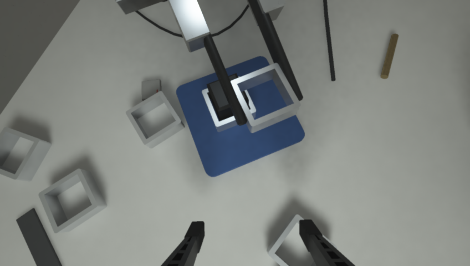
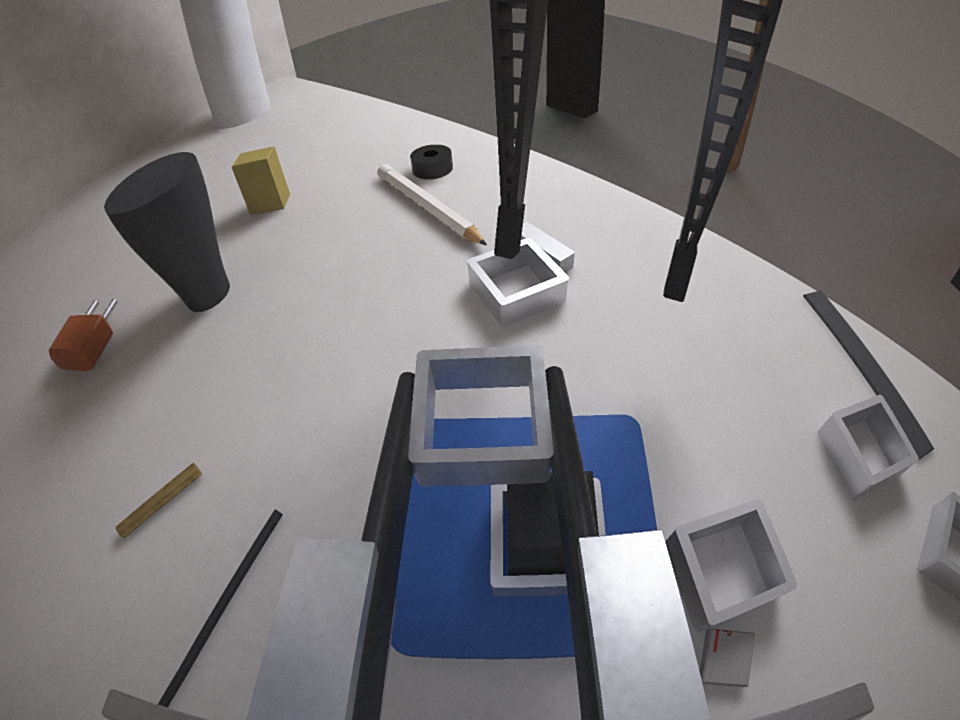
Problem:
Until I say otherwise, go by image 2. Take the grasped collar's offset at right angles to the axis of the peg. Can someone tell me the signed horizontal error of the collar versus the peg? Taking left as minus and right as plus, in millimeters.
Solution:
-20.2 mm
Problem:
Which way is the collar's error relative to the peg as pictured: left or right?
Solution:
Left
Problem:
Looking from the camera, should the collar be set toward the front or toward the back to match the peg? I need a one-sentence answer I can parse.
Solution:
It should be set toward the front.
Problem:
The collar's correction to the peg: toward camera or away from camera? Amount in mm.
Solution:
Toward camera, 21.4 mm.
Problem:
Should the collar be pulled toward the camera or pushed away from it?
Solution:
pulled
